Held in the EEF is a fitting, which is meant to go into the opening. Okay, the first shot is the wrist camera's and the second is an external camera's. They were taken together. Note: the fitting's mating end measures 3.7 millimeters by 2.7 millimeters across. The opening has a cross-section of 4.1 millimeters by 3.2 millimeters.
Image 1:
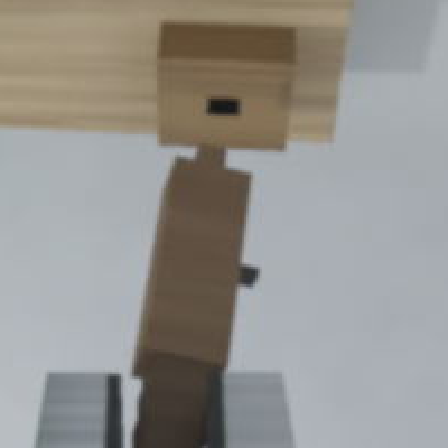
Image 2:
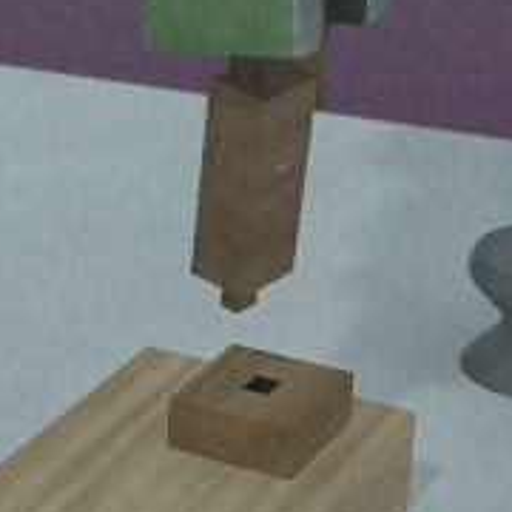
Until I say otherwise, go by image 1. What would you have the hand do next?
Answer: Tilt the fitting's back end 4.2° right and 5.7° to the near side, pivoting on its tip. Twist it 12.8° counterclockwise, as seen from its back end. Shift the fitting 1.3 mm right and 3.1 mm to the far side. Then push it straight in.
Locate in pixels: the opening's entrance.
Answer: [223, 107]
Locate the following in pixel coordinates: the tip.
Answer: [211, 151]
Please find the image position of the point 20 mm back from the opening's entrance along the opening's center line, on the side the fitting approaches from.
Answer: [217, 225]
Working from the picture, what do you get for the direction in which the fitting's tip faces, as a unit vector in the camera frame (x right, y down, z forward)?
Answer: [0.14, -0.82, 0.56]
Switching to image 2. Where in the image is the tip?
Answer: [238, 304]
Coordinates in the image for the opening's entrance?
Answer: [261, 384]
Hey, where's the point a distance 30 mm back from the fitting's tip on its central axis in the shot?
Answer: [263, 82]
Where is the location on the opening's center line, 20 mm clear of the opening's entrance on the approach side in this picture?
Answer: [269, 236]
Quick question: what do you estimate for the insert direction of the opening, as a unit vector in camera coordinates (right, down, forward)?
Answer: [0.04, 0.88, 0.47]
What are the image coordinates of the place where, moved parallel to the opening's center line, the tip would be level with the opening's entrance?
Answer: [234, 383]
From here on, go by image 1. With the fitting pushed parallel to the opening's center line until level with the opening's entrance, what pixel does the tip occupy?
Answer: [214, 90]
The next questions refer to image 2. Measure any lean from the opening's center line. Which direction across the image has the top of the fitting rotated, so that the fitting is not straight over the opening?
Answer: Right
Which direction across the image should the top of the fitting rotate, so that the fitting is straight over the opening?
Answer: Left
